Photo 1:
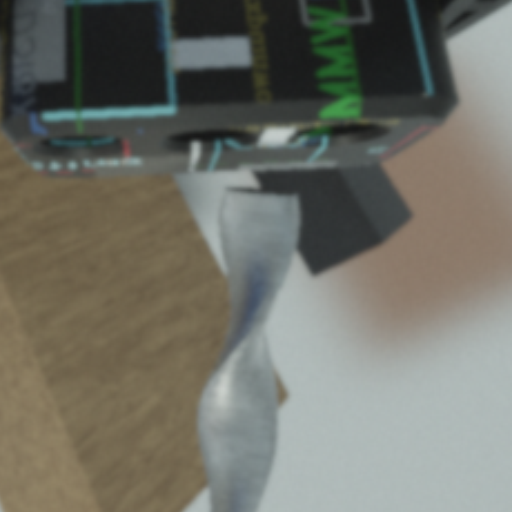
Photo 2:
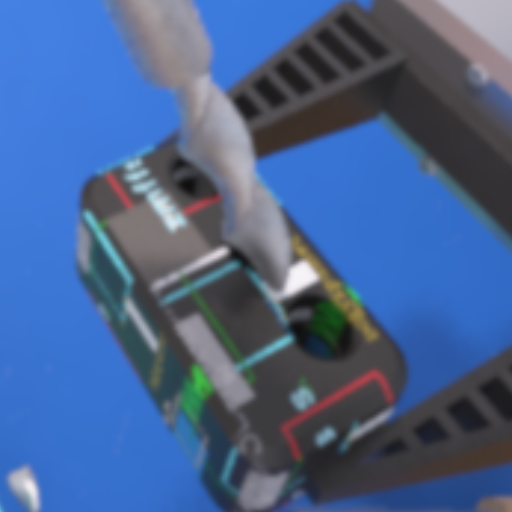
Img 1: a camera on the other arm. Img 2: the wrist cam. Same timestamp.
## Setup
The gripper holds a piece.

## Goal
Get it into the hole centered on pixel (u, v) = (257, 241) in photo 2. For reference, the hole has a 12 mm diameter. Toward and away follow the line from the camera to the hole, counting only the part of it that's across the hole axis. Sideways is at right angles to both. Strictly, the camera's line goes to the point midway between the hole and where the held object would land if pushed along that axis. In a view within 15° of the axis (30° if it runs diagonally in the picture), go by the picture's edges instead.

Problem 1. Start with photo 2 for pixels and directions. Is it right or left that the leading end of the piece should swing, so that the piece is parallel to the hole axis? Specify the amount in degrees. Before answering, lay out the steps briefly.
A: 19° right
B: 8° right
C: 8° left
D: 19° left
Leading end at (269, 264)
50 mm back along its center line: (199, 113)
If it were straight, that would be at (323, 98)
The difference has a component of 112.5 px left
At about 6.93 px/mm, that's 112.5 / 6.93 = 16.2 mm
Its back end leans asin(16.2 / 50) = 19° that way, so its leading end points right
=> D

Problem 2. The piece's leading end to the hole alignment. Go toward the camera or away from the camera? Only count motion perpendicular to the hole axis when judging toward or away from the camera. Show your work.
Photo 2: leading end at (269, 264), hole at (257, 241)
Photo 1: leading end at (261, 191), hole at (208, 141)
Let g be the gap along the axis, d the offset away from photo 2's camera, and s the offset to the right in photo 2
s ≈ 3.3 mm
In photo 2 it looks -3.1 mm out along the axis: 0.53 g + 0.85 d - 0.01 s = -3.1
In photo 1 it looks 7.5 mm out along the axis: 0.98 g - 0.18 d - 0.11 s = 7.5
Solving: g = 6.6 mm, d = -7.7 mm
=> away
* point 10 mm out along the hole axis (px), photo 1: (214, 214)
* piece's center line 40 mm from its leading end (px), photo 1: (231, 478)
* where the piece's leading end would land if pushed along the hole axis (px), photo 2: (264, 282)
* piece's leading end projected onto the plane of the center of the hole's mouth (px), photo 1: (256, 145)

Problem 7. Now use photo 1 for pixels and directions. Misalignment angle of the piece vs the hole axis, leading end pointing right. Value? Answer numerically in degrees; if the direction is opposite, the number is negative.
12

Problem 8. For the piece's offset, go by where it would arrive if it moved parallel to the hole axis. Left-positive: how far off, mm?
-6.7 mm
